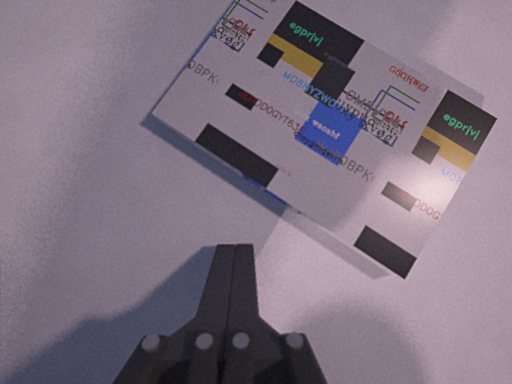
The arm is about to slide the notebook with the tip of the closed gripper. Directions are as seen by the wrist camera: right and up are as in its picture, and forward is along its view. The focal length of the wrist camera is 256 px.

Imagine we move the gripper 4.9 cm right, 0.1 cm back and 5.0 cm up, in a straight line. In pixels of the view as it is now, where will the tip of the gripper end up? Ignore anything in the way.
(339, 149)

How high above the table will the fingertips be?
1.3 cm

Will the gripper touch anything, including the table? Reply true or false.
true

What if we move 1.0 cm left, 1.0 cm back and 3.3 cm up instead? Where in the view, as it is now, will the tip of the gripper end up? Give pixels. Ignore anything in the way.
(210, 184)
